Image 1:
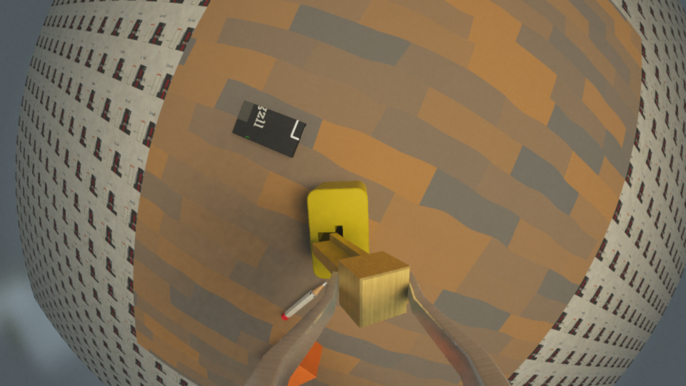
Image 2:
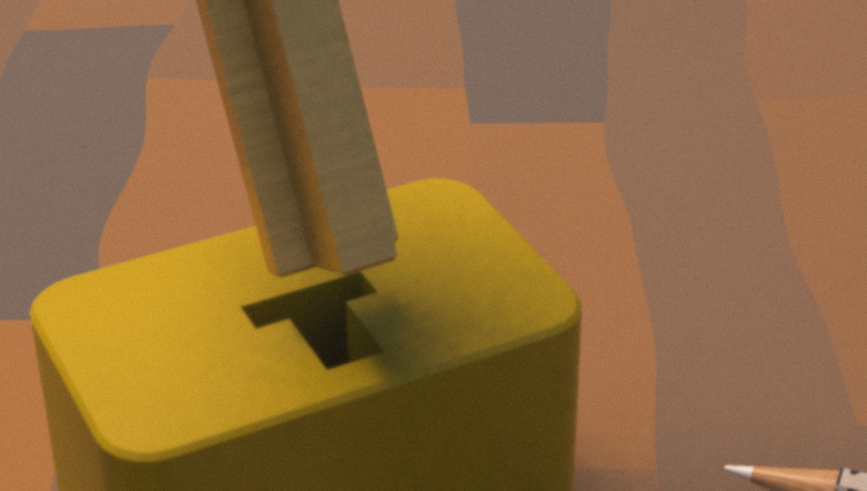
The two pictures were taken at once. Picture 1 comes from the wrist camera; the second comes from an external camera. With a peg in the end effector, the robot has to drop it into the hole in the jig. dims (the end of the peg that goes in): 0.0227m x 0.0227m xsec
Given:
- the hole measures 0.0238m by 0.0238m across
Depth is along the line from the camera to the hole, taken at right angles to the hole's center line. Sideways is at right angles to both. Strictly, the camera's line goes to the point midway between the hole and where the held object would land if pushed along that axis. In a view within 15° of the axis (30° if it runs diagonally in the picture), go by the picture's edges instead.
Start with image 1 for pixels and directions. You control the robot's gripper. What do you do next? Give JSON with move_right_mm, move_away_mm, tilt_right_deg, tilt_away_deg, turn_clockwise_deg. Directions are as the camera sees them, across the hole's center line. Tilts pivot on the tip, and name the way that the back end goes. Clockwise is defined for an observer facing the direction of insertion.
{"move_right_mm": 2.5, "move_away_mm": -4.2, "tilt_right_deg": -25, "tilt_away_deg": 13, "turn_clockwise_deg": -2}
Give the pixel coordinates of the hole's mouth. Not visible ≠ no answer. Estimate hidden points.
[330, 237]
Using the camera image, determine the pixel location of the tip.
[324, 246]
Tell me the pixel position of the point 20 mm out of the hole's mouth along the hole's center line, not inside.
[327, 245]
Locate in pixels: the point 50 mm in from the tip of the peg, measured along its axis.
[347, 266]
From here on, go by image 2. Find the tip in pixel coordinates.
[349, 262]
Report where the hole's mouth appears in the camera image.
[328, 324]
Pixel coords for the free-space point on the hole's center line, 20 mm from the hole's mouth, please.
[323, 230]
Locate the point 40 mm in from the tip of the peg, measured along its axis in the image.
[290, 34]
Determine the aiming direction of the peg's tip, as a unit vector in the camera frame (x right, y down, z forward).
[0.24, 0.96, 0.17]
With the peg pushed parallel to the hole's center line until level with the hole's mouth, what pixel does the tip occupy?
[352, 331]
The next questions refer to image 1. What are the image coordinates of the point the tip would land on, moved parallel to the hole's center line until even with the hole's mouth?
[326, 240]
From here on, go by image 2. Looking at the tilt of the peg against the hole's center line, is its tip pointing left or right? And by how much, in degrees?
right, 12°
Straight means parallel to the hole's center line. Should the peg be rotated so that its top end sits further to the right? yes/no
yes
